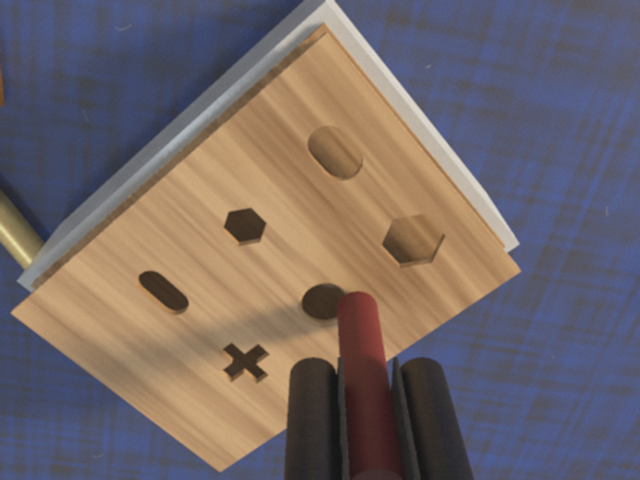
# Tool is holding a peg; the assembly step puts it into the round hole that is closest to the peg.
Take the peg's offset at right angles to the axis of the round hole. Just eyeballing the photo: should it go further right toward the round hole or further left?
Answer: It should go further left.
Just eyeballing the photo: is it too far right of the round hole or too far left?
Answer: It's too far right.
